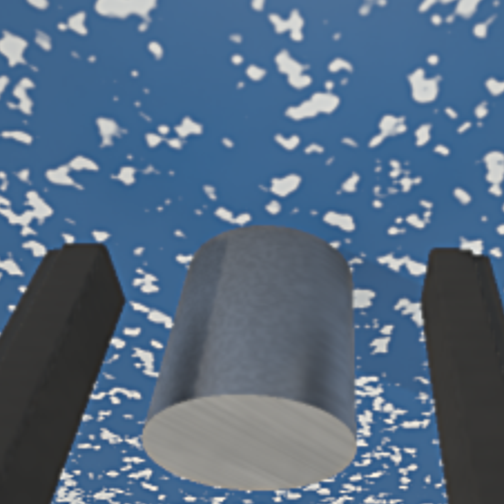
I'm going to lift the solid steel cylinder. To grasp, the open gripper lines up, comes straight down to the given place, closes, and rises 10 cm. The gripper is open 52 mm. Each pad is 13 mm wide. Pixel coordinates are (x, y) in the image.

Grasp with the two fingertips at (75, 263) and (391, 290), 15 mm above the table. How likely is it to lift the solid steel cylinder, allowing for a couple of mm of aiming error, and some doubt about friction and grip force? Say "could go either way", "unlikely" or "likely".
unlikely
